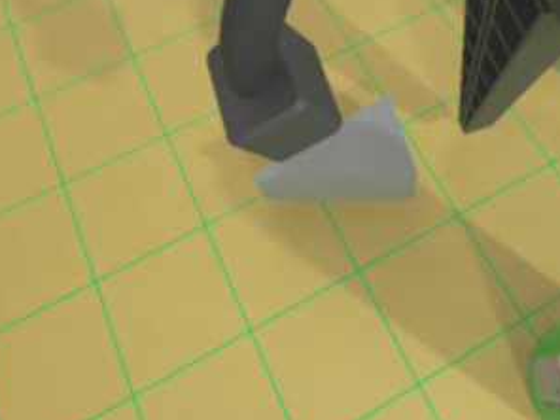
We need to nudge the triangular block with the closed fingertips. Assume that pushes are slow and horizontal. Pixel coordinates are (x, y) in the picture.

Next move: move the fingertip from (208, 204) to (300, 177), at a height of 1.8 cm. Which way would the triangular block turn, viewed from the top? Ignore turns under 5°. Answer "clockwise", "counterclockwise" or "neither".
neither
